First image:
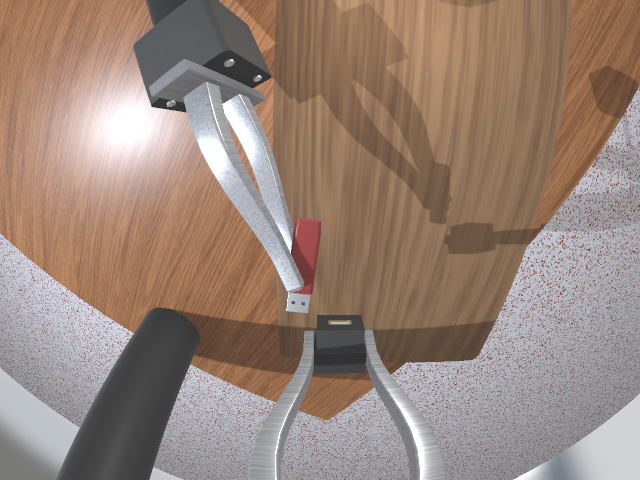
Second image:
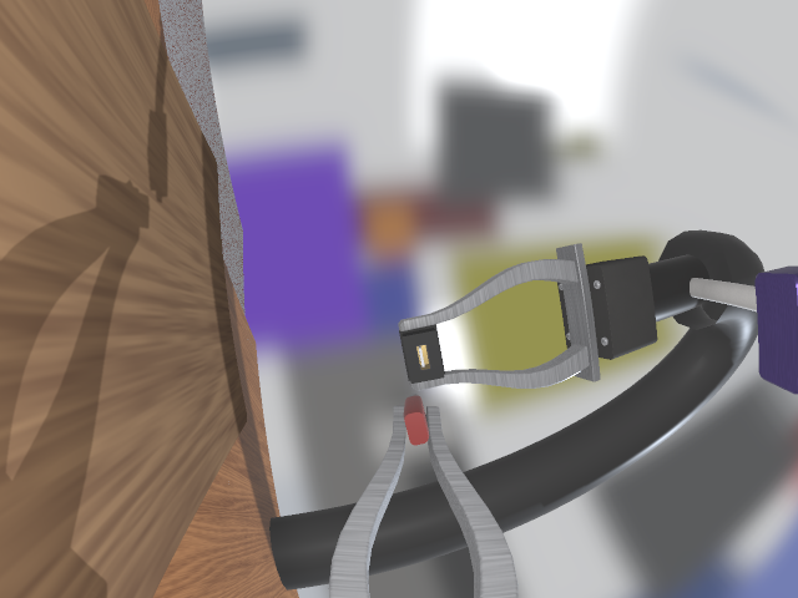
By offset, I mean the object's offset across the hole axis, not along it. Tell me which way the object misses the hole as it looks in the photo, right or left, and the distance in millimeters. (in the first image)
Left, 23.0 millimeters

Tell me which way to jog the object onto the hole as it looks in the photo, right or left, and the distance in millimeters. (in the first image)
Right, 23.0 millimeters

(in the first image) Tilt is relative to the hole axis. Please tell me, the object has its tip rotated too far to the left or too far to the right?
Too far to the left.

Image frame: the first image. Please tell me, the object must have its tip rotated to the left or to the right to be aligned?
To the right.

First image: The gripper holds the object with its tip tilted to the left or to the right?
The tip is tilted to the left.

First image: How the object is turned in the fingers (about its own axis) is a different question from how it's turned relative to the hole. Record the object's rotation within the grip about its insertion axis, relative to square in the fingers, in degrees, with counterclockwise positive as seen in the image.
+15°

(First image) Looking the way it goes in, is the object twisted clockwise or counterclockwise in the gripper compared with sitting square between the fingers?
It's twisted counterclockwise in the gripper.

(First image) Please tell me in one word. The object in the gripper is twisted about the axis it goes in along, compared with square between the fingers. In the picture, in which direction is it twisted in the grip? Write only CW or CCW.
CCW

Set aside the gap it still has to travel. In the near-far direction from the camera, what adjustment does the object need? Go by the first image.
Move it nearer the camera.

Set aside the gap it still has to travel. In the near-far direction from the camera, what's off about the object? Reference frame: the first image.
It's too far from the camera.

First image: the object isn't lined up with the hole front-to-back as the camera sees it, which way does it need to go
forward, toward the camera
